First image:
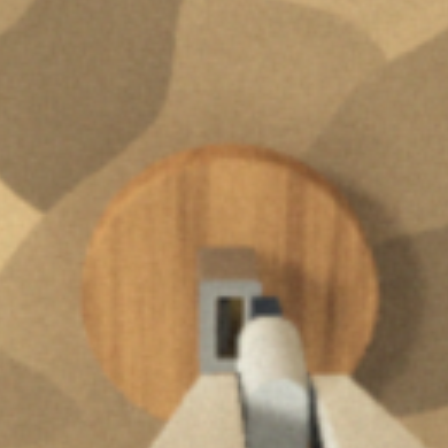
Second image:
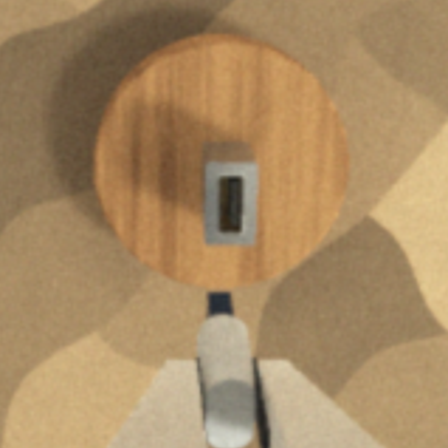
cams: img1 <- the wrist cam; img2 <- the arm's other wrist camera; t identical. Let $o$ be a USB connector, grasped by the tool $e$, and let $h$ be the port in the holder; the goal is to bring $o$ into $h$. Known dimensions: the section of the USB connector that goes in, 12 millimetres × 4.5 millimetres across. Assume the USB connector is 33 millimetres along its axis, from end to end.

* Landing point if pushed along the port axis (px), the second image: [209, 262]
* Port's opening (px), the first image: [229, 329]
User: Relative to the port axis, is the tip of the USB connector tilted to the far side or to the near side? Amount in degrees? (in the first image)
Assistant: 2.8° to the far side
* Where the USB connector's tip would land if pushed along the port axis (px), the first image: [254, 262]
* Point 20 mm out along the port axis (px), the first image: [233, 378]
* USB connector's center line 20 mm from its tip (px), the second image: [224, 373]
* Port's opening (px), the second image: [230, 204]
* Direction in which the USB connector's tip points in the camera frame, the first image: [0.00, -0.35, 0.94]
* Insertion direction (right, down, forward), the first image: [0.00, -0.40, 0.92]
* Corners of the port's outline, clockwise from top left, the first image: [215, 296], [245, 296], [243, 360], [214, 360]
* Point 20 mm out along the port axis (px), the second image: [238, 236]
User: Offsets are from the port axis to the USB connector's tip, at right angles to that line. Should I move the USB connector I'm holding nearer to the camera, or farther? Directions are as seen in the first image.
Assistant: I should move it farther.
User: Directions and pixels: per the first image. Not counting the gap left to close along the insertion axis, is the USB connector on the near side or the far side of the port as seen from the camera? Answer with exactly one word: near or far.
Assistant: near
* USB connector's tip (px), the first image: [264, 332]
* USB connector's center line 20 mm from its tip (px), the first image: [271, 384]
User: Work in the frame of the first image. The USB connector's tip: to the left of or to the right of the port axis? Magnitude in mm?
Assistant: 6 mm right
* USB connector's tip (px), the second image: [217, 319]
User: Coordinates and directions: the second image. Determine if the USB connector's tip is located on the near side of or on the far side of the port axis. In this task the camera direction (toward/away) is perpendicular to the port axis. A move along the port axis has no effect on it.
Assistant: Far side
